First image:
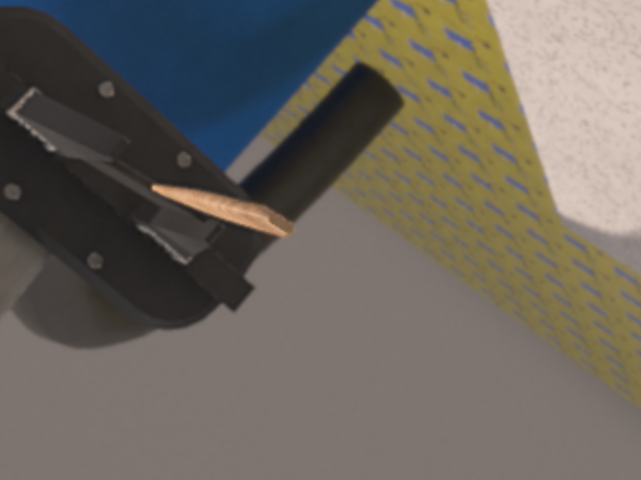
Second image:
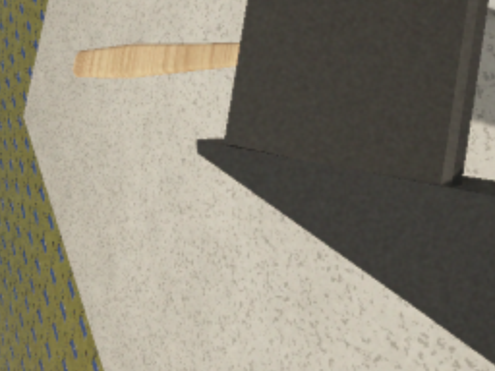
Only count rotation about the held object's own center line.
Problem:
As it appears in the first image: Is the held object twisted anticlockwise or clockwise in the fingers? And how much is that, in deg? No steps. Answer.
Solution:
Anticlockwise, 11°

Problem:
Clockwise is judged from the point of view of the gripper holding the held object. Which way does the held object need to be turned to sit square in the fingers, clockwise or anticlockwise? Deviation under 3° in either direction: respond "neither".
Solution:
Anticlockwise

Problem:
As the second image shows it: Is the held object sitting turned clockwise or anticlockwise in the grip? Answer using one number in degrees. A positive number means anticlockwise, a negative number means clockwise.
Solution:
-11

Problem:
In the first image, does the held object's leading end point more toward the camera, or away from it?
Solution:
Toward

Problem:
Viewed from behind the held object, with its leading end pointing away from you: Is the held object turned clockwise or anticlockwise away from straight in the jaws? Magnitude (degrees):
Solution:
Clockwise, 11°
